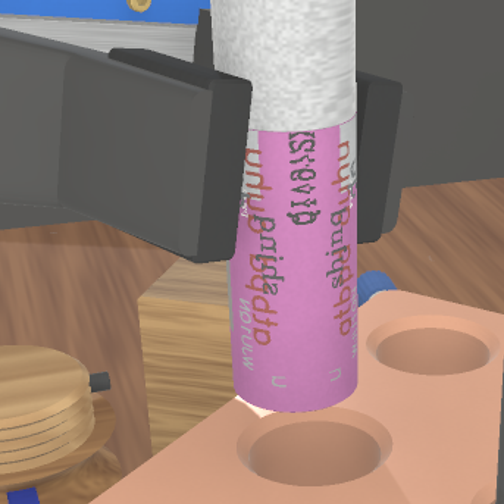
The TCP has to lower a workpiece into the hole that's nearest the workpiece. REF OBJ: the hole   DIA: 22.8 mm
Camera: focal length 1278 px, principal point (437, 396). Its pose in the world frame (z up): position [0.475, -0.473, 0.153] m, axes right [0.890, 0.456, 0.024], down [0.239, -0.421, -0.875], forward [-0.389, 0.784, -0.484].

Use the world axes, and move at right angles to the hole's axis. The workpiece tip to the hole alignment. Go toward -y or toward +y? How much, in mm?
-y, 1.0 mm

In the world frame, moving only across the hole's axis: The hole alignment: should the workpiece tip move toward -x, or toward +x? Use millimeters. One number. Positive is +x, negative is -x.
+4.1

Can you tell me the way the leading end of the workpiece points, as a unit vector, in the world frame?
[0.00, 0.00, -1.00]

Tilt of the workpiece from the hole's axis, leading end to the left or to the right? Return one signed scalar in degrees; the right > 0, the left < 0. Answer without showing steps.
0.0

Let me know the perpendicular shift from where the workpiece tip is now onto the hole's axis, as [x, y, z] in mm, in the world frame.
[4.1, -1.0, 0.0]

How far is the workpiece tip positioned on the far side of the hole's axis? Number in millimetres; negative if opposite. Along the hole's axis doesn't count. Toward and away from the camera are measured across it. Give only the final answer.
+3.1

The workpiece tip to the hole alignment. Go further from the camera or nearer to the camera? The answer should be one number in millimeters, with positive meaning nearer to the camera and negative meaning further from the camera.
+3.1

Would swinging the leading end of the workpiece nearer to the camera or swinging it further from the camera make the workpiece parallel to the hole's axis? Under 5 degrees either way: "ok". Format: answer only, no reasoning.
ok

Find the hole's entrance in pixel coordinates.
(314, 444)

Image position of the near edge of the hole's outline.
(316, 479)

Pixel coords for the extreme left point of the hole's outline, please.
(248, 446)

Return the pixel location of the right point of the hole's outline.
(380, 441)

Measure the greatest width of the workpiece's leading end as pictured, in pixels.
124 px

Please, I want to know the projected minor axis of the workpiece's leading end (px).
58 px

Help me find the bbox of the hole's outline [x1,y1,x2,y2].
[248, 411, 380, 479]

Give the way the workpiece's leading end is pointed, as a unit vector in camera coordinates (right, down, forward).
[-0.02, 0.88, 0.48]

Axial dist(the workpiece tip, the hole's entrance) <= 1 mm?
No

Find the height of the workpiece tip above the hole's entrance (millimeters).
10.2 mm

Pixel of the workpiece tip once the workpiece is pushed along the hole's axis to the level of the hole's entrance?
(297, 435)

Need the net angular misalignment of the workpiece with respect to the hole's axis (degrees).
0.0 degrees
